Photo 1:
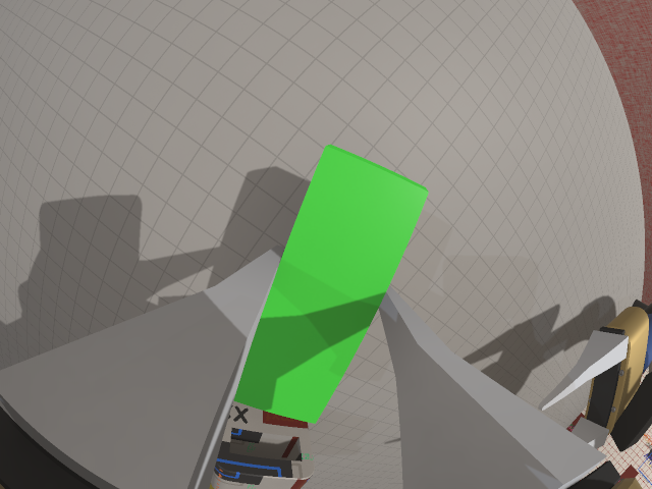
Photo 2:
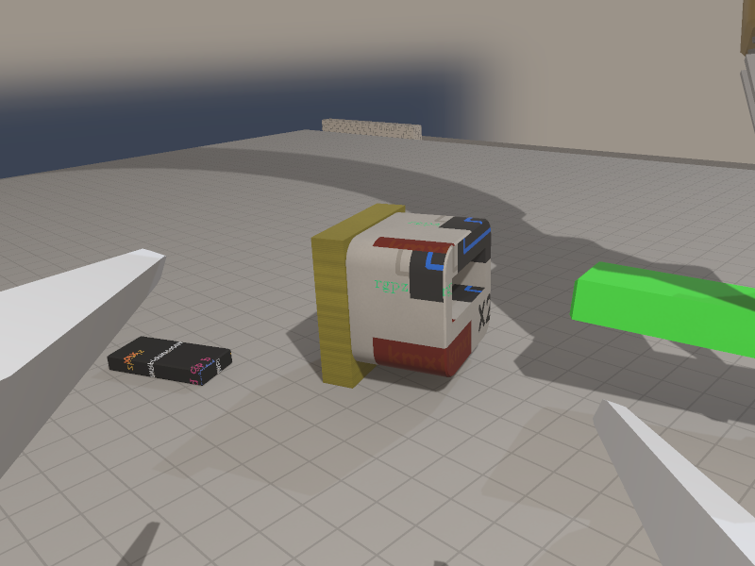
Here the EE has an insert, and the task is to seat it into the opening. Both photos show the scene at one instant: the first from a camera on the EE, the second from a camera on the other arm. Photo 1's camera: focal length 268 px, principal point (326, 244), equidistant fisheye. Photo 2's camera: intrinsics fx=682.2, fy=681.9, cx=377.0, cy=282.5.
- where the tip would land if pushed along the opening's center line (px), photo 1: (258, 446)
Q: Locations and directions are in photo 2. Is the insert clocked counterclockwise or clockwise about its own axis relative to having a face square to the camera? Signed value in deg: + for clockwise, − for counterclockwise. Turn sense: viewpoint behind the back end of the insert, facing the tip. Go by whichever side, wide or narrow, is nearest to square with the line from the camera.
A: -14
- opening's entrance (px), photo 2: (469, 283)
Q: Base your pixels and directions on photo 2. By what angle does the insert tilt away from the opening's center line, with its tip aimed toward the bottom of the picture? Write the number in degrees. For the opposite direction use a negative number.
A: -5
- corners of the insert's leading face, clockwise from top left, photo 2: (574, 281), (595, 264), (590, 294), (569, 314)
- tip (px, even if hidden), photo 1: (275, 404)
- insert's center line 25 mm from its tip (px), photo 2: (657, 302)
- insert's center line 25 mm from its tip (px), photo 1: (293, 363)
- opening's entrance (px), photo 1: (266, 445)
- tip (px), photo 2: (583, 288)
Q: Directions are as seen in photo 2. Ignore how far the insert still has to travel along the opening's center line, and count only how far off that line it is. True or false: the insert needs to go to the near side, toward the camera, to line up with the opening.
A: True
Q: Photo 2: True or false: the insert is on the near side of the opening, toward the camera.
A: False
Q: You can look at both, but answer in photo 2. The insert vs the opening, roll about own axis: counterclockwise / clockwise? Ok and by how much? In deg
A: 8° clockwise
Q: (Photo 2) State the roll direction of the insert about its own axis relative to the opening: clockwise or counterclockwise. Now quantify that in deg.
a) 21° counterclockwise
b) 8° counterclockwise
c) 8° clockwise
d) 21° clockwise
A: c
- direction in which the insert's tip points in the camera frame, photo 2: [-0.87, -0.19, 0.45]
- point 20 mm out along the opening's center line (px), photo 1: (274, 427)
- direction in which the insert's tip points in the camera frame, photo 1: [-0.37, 0.92, 0.15]
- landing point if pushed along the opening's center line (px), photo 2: (473, 276)
